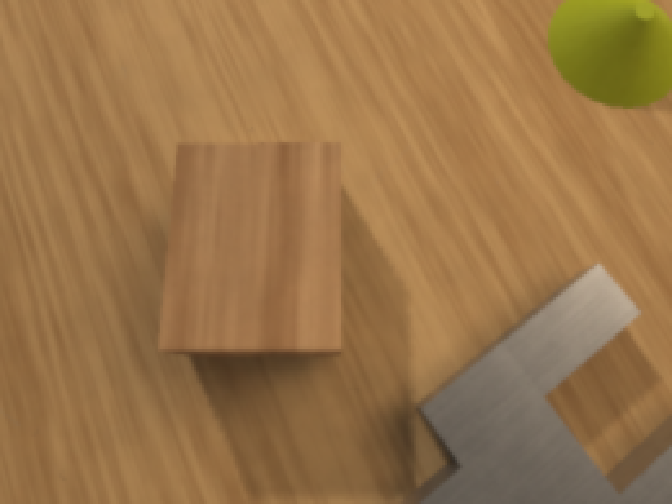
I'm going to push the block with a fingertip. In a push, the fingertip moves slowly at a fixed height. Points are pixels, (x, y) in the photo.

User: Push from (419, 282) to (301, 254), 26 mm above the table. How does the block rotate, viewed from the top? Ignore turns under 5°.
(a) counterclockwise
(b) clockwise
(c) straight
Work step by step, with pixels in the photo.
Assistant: In the photo, it goes mostly left.
The center of mass is at (261, 252). Projected to the push's height, it's at (257, 244).
The push's line passes through the center of mass.
Pushing left, through the center of mass, slides it with almost no turn.
Answer: c
